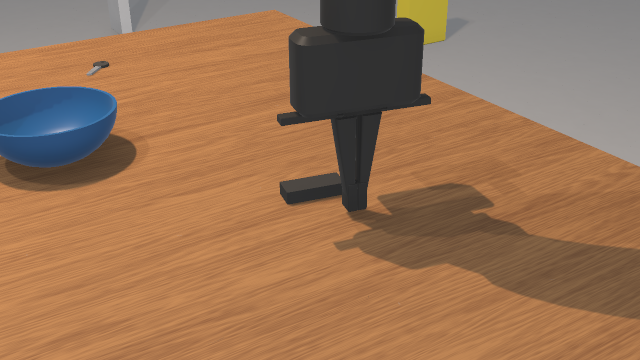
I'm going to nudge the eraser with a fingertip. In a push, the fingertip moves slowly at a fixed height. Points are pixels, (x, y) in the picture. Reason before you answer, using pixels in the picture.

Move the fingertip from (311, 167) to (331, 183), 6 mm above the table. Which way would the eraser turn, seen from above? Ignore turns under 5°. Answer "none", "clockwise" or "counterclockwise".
Center of mass: (312, 188)
Looking along the push, its line passes 18 mm left of the center of mass.
Pushing on the left turns it clockwise.
Answer: clockwise
